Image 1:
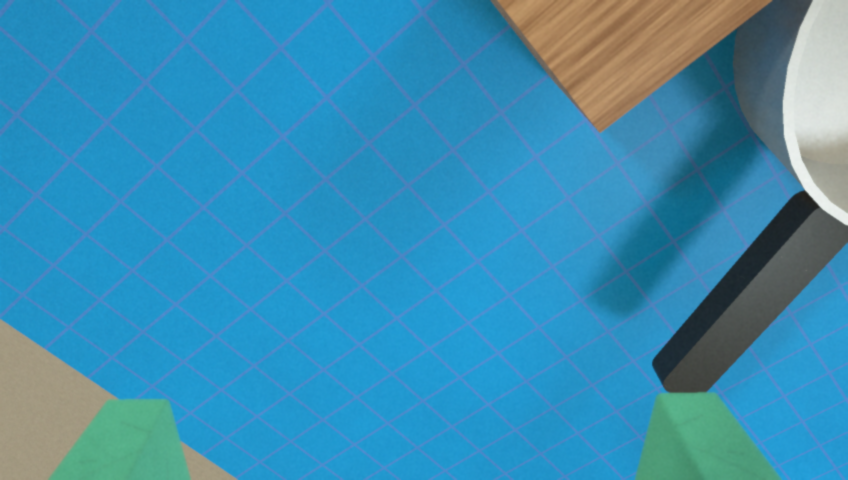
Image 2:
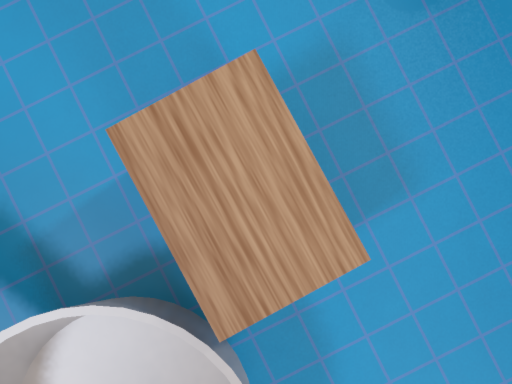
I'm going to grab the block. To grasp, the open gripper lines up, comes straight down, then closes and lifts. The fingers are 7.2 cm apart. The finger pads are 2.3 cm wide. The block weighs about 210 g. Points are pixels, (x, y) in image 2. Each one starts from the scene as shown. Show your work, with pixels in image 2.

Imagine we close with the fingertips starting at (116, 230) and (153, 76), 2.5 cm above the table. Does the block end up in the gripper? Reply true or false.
Way in: clear.
The fingers overlap it by 4.4 cm from their tips.
They meet a corner or a slope.
That's too steep for friction to hold.
Answer: false

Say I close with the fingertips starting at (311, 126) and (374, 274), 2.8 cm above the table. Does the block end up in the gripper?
Way in: a finger hits the block at (290, 113).
Answer: No.
